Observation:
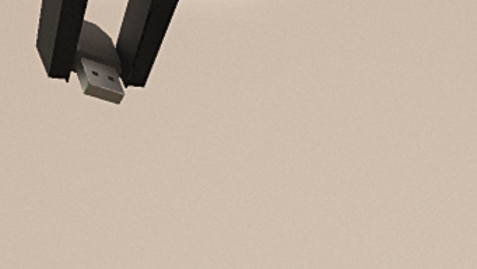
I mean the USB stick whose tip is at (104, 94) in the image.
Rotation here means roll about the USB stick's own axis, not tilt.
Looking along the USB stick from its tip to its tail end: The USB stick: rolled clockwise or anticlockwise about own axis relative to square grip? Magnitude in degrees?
11° clockwise
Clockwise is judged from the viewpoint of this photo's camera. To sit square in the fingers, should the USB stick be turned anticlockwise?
Yes
